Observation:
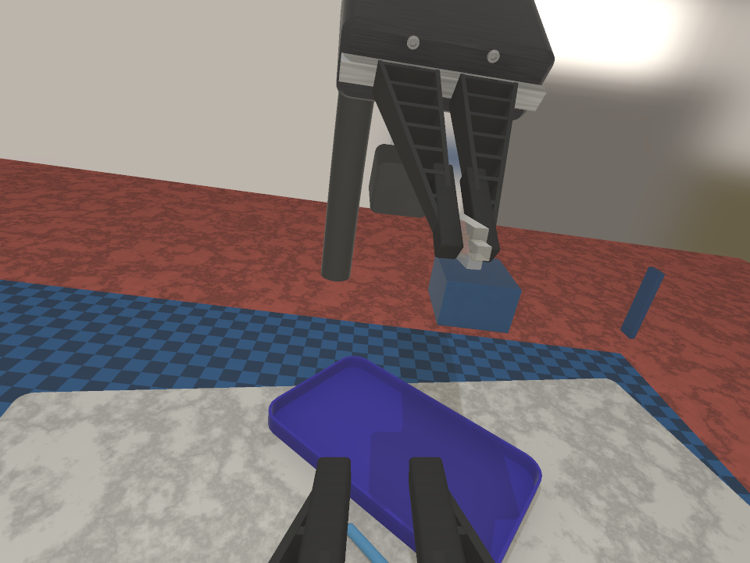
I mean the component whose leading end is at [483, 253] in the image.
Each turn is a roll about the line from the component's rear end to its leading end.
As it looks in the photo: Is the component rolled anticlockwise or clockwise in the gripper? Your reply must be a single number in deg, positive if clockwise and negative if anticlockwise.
-1

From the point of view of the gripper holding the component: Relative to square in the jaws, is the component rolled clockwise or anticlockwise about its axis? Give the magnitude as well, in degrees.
clockwise, 1 deg

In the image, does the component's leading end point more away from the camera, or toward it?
toward
